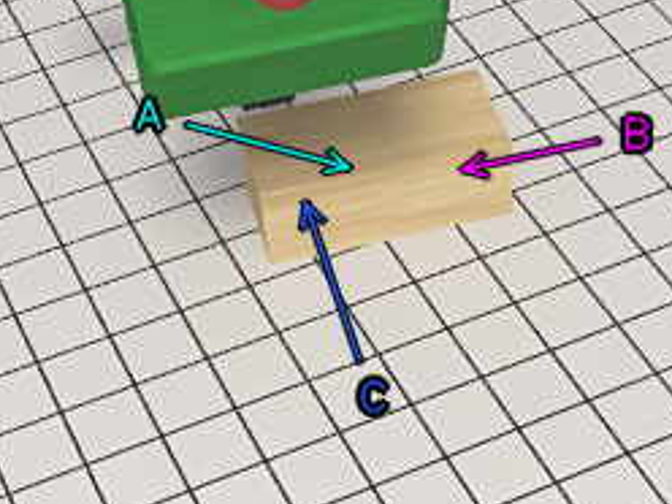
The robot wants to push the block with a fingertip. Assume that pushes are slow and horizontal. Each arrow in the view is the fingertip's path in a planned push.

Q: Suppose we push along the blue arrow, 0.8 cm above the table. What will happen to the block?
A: It slides, and turns clockwise by about 25° (seen from above).
